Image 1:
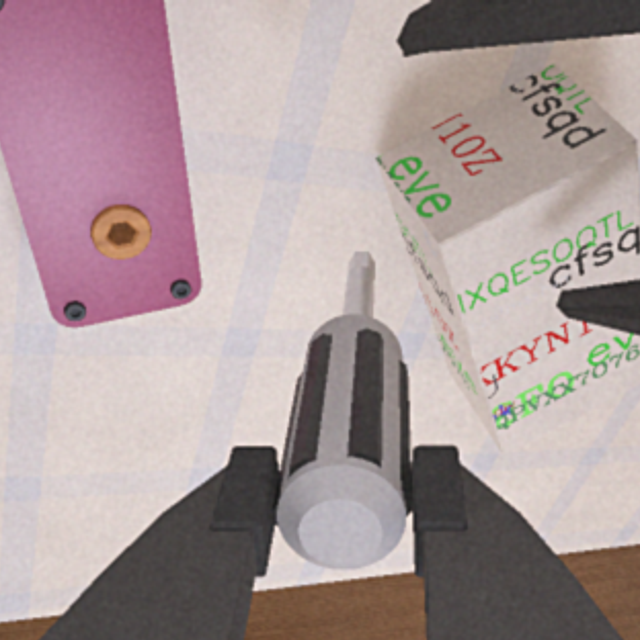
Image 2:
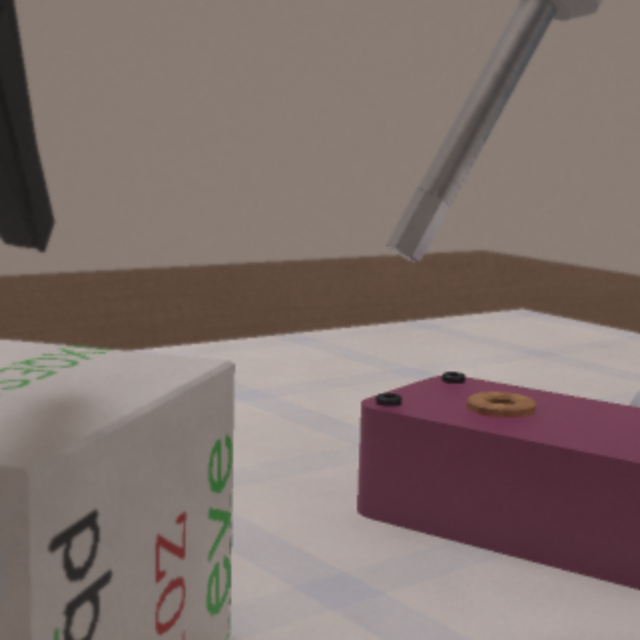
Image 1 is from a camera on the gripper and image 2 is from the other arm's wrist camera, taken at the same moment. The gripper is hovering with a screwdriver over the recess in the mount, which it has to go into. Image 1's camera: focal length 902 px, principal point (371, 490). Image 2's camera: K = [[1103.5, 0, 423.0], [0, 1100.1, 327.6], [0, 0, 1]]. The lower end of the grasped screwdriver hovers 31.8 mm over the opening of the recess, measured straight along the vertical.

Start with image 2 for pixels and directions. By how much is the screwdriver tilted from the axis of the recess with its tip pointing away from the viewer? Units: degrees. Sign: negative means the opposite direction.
-13
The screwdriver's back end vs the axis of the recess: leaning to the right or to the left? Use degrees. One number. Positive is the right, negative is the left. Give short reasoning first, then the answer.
Tip at (402, 255)
30 mm back along its center line: (496, 82)
If it were straight, that would be at (411, 51)
The difference has a component of 86.3 px to the right
At about 6.71 px/mm, that's 86.3 / 6.71 = 12.9 mm
Its back end leans asin(12.9 / 30) = 25° that way, so its tip points to the left
=> 25
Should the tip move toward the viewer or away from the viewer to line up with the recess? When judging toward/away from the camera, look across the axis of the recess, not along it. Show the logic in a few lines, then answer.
Image 2: tip at (402, 255), recess at (501, 399)
Image 1: tip at (362, 262), recess at (122, 235)
Let g be the gap along the axis, d the offset away from image 2's camera, and s the offset to the right in image 2
s ≈ -18.2 mm
In image 2 it looks 20.8 mm out along the axis: 0.97 g + 0.24 d + 0.01 s = 20.8
In image 1 it looks 45.1 mm across the axis (right is positive): -0.93 d - 0.36 s = 45.1
Solving: g = 31.9 mm, d = -41.4 mm
=> away
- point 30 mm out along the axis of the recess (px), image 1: (152, 316)
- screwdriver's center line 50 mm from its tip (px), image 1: (353, 366)
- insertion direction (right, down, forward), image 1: [-0.37, -0.72, 0.58]
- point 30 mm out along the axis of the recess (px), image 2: (511, 244)
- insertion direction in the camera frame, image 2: [-0.05, 0.98, 0.18]
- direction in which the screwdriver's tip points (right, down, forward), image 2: [-0.48, 0.88, -0.02]
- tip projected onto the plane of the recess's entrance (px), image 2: (393, 456)
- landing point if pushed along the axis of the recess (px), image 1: (312, 184)
